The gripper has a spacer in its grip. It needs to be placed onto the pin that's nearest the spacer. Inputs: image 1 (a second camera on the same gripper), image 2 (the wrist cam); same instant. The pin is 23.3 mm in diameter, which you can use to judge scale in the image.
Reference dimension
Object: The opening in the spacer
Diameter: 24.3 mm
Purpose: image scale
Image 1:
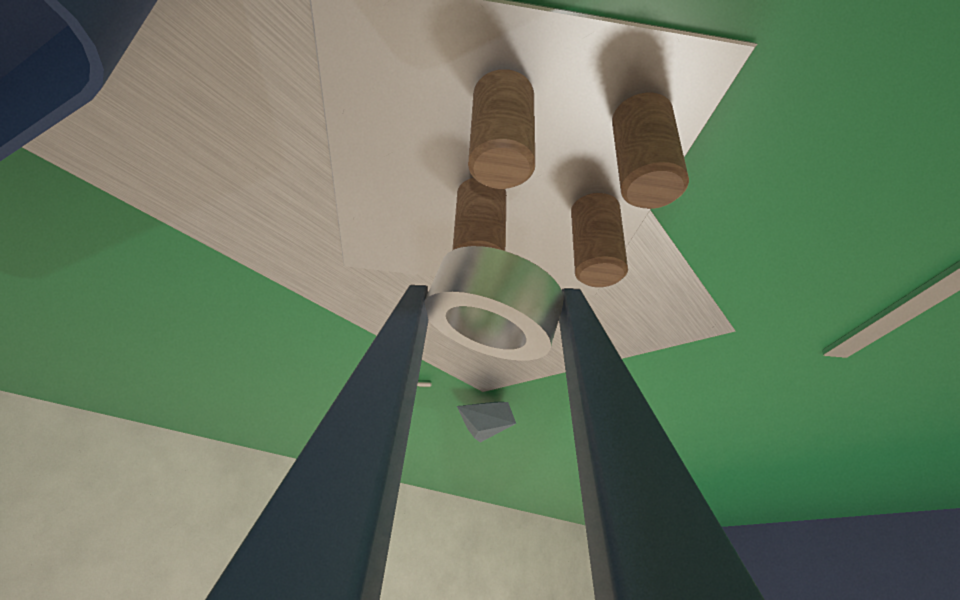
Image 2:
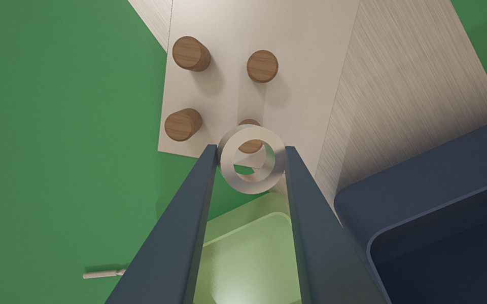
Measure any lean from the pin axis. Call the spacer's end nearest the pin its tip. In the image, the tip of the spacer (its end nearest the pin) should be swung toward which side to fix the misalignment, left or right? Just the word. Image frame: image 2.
right
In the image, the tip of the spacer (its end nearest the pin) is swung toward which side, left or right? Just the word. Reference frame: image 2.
left
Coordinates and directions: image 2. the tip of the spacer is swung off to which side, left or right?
left
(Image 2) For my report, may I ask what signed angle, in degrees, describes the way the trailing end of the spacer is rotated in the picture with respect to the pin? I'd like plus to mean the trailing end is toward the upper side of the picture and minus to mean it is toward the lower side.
+3°
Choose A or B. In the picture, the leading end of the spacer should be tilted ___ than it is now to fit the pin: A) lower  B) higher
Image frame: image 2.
B
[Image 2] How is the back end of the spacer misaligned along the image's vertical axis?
Tilted up
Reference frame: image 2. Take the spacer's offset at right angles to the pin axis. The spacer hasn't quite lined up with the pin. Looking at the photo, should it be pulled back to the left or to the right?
It should be pulled back to the right.
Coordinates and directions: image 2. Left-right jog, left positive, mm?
-1 mm
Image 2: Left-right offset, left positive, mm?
1 mm
